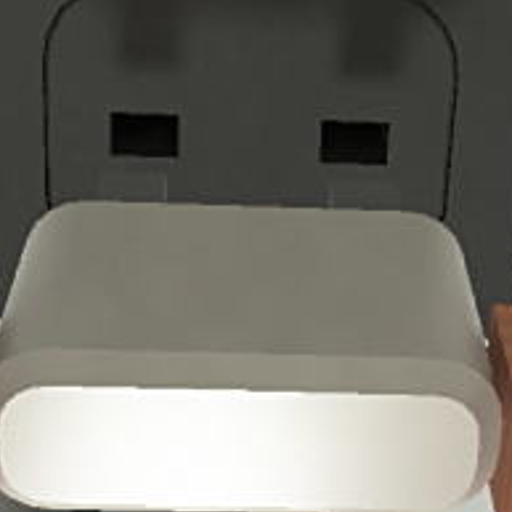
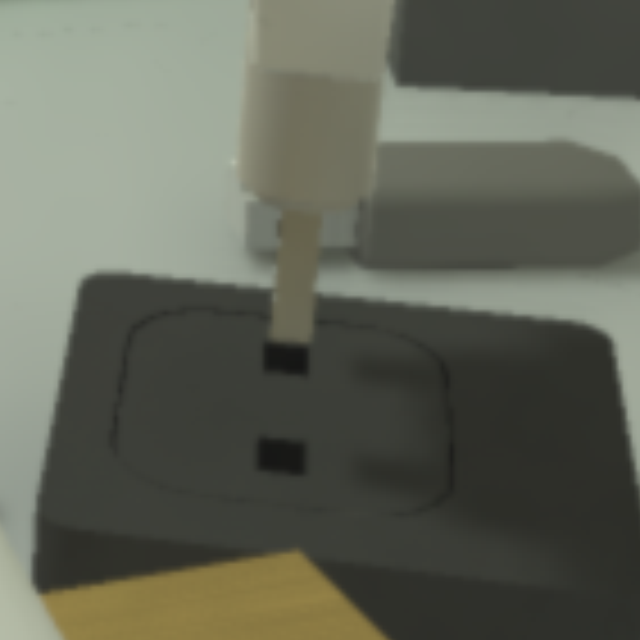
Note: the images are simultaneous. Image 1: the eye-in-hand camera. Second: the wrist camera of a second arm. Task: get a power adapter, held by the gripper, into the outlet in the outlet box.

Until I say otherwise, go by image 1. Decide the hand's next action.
It's lined up and straight, so push it straight in.
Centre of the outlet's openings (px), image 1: (250, 139)
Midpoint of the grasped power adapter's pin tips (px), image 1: (248, 193)
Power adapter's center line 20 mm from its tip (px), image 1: (245, 290)
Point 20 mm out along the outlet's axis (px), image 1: (247, 221)
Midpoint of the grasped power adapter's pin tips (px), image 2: (293, 284)
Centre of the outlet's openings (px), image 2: (283, 405)
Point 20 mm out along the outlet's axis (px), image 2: (297, 229)
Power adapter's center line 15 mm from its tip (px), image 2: (304, 150)
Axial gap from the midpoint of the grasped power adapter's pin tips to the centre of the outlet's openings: 1.38 cm
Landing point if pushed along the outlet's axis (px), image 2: (283, 406)
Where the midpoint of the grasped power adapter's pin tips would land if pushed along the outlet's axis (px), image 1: (250, 139)
